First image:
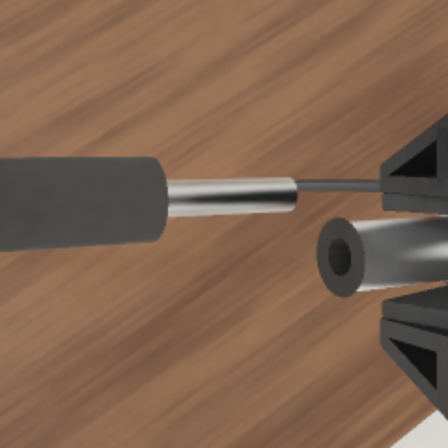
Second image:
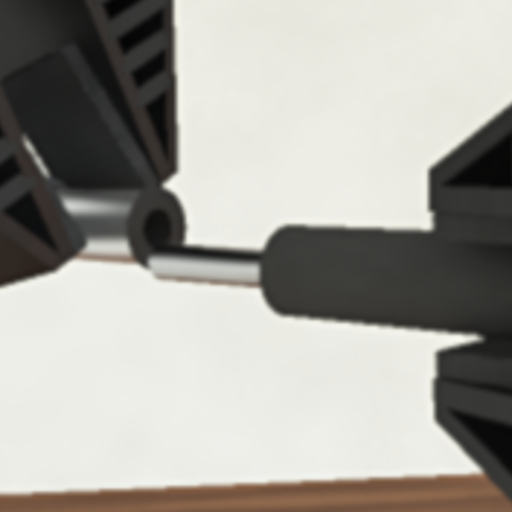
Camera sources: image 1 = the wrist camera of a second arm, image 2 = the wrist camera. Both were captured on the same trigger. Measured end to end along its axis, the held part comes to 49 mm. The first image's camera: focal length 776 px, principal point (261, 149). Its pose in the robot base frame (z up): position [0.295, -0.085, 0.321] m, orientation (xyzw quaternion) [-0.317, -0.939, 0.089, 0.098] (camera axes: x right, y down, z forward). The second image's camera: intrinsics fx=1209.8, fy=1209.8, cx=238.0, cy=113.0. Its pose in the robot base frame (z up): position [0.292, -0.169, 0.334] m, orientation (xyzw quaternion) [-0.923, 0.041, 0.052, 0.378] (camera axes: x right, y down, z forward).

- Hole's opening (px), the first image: (339, 257)
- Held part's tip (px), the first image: (292, 194)
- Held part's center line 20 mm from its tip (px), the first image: (133, 199)
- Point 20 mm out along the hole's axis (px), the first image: (195, 270)
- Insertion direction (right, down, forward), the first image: [0.85, 0.00, 0.52]
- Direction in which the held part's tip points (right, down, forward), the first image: [0.85, 0.00, 0.52]
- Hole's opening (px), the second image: (157, 228)
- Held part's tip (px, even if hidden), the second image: (158, 261)
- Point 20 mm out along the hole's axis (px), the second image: (290, 234)
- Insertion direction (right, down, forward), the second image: [-0.75, 0.03, 0.66]
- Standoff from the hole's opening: 7.9 mm
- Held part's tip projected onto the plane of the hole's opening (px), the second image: (108, 257)
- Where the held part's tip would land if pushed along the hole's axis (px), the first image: (346, 192)

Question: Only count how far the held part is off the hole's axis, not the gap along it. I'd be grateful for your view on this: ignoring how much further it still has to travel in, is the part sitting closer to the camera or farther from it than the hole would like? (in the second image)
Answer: closer

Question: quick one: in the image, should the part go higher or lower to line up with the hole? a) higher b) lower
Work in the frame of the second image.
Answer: a

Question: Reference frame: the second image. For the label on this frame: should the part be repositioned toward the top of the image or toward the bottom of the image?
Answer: Top

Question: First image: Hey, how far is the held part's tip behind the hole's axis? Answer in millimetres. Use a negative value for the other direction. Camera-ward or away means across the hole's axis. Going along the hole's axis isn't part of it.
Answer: -2.2

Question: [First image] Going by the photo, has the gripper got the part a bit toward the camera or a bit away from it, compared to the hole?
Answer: A bit toward the camera, 2.2 mm.
